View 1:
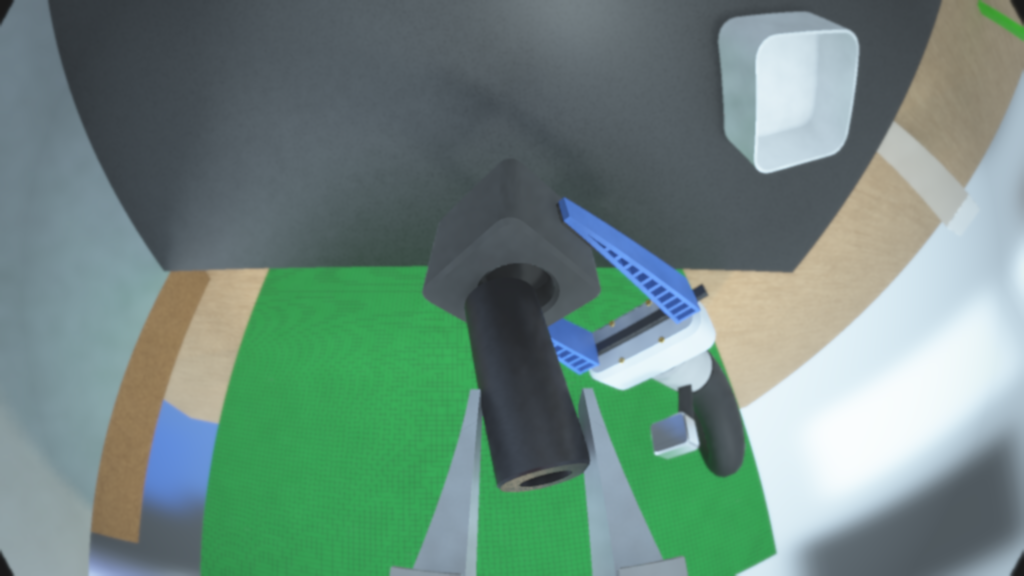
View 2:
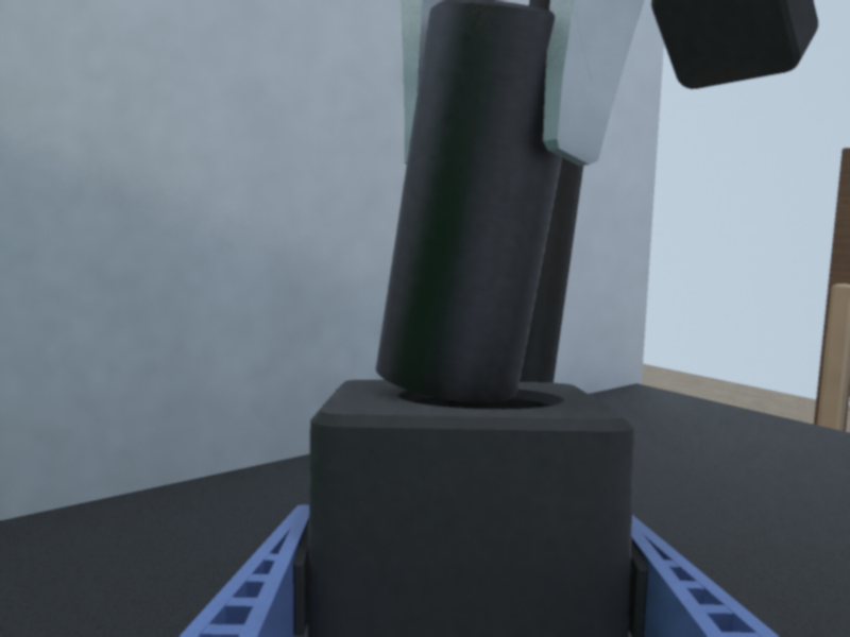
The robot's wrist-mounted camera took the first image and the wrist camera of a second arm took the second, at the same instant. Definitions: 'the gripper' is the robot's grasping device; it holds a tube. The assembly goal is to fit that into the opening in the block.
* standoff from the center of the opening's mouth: 3 mm
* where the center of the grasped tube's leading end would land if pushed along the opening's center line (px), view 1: (500, 298)
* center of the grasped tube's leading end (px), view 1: (500, 303)
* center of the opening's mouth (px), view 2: (480, 396)
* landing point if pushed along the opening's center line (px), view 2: (446, 394)
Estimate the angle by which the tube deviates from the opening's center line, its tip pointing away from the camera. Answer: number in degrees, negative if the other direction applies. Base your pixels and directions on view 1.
0
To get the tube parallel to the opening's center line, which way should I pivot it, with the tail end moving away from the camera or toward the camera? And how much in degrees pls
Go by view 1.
0°
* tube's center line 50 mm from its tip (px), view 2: (485, 151)
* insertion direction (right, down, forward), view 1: [0.00, -0.72, 0.69]
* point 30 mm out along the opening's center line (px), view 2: (483, 259)
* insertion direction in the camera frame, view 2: [-0.02, 1.00, 0.04]
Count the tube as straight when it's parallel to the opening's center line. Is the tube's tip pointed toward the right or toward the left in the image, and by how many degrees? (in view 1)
Toward the left, 12°
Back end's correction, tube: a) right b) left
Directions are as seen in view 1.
b
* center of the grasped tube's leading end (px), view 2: (446, 378)
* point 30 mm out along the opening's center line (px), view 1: (519, 351)
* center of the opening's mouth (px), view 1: (518, 293)
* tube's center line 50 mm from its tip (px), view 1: (527, 408)
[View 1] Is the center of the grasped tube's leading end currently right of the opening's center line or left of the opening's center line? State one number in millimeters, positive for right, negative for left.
-8
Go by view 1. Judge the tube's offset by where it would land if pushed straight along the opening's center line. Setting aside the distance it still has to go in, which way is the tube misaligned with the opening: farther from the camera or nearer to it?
Farther
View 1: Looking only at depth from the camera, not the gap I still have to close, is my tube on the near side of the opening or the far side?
It's on the far side.
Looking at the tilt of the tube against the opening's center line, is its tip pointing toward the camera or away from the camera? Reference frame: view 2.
away
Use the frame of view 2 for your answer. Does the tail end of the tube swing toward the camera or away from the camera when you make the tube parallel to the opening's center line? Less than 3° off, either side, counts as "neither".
away
